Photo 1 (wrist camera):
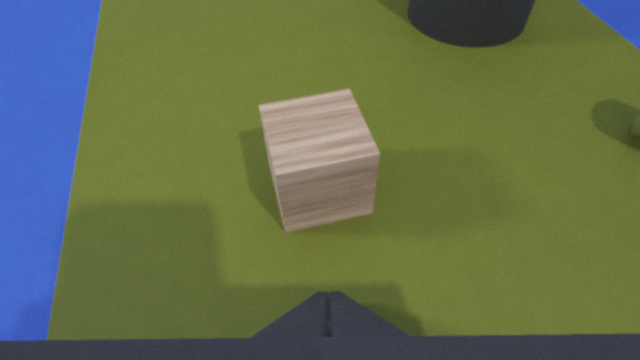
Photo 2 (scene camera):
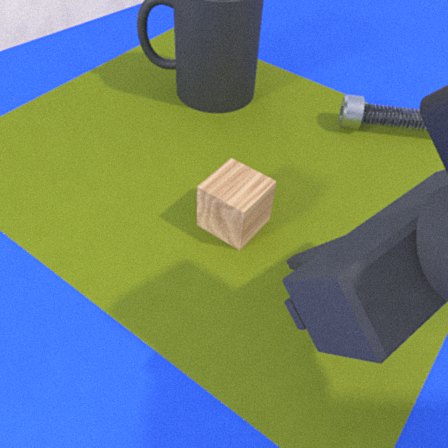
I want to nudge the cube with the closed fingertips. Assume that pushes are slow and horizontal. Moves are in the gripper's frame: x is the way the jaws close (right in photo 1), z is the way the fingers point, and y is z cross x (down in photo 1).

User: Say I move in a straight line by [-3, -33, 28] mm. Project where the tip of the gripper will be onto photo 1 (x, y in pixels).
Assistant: [321, 205]

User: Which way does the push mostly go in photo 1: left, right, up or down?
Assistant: up

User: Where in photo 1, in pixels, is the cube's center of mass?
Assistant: [317, 161]

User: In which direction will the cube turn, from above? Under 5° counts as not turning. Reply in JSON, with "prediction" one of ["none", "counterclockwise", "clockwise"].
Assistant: {"prediction": "none"}
